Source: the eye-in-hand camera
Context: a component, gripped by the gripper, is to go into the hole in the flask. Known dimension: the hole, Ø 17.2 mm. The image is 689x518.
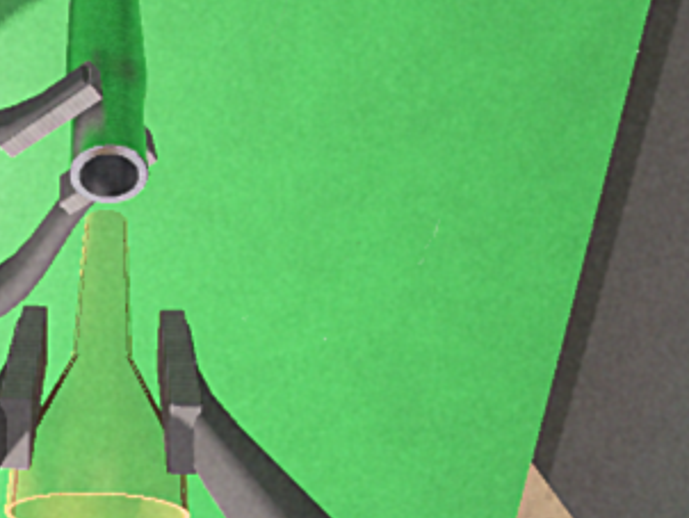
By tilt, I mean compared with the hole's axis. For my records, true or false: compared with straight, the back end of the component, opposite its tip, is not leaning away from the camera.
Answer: False

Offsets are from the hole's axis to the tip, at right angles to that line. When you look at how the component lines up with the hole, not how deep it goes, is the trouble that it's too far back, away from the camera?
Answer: Yes

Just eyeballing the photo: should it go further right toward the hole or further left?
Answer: It should go further right.

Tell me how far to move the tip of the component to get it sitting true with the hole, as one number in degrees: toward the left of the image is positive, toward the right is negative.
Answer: 3°
